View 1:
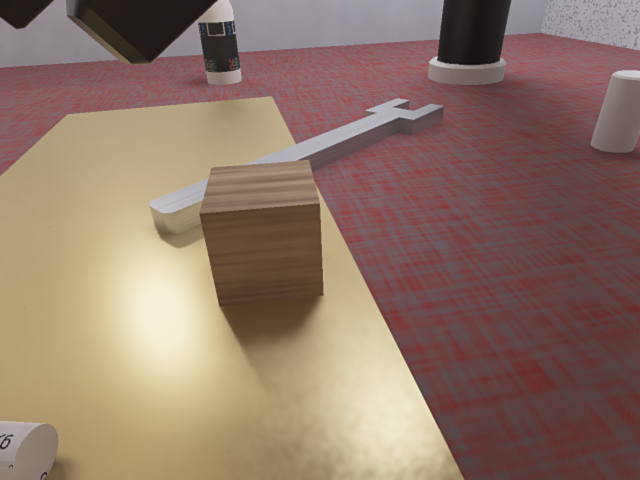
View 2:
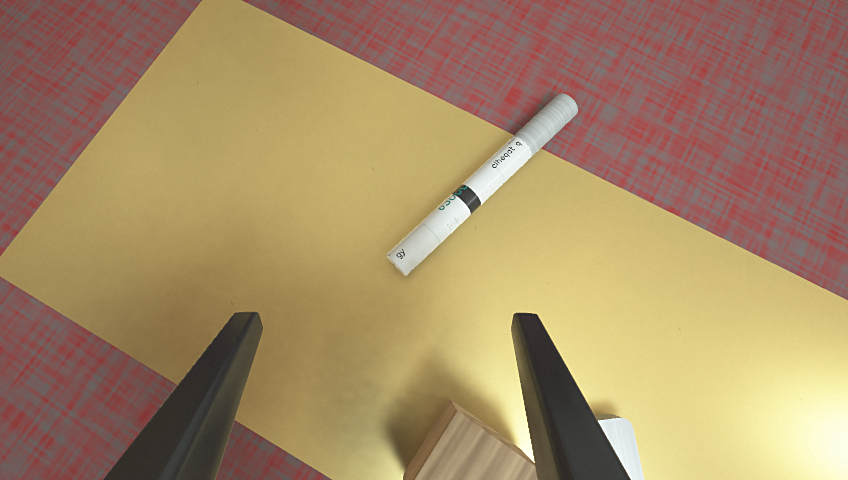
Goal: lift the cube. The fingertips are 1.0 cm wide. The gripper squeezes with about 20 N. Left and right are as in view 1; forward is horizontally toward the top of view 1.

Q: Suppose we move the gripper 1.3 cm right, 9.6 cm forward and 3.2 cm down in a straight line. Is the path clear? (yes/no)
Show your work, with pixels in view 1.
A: Path of the gripper's tip: [33, 24] to [225, 85]
Height above the table: 10.8 cm to 7.6 cm
Nothing is in the way.
Answer: yes
